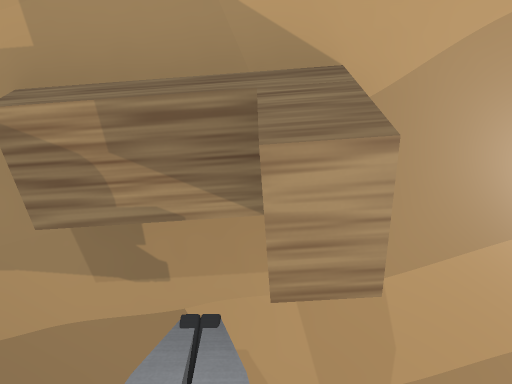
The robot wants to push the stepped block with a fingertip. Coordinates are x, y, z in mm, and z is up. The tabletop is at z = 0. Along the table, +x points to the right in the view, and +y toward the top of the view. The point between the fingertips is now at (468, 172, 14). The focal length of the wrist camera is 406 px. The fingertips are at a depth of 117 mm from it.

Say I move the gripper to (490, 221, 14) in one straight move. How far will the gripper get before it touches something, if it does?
About 30 mm
